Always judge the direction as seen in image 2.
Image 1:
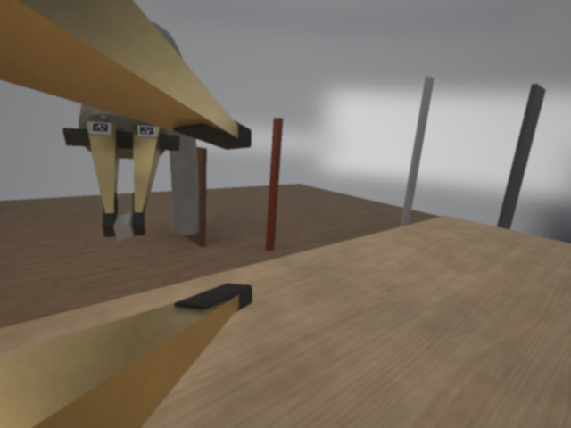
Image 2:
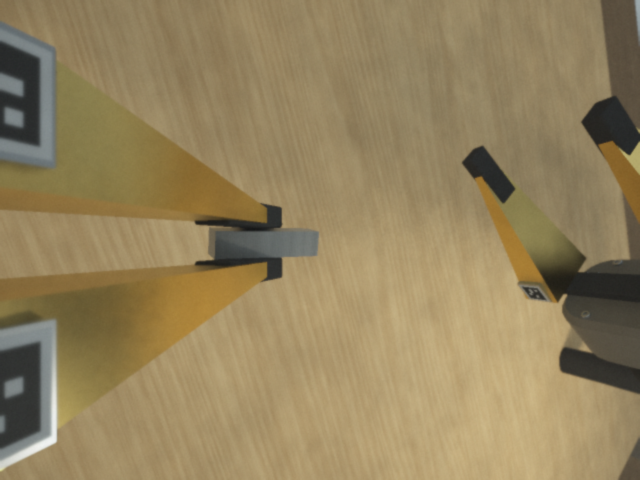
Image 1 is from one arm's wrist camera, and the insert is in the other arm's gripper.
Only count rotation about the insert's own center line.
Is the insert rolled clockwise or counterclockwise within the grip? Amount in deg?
clockwise, 10°
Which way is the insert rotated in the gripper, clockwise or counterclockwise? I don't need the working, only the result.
clockwise
